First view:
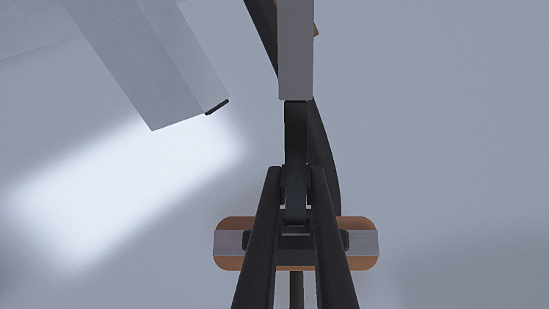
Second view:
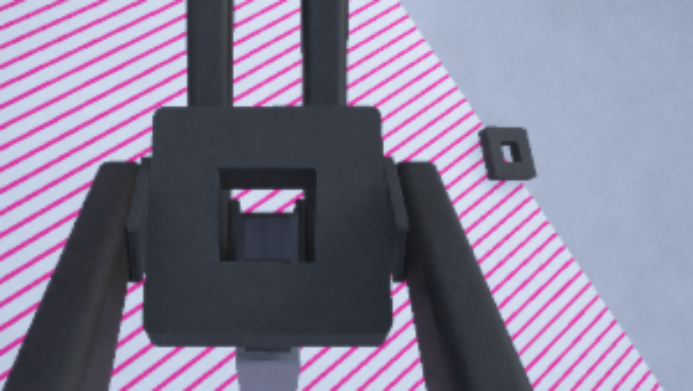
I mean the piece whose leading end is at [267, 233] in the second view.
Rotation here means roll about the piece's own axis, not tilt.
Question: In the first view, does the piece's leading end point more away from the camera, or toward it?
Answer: Toward
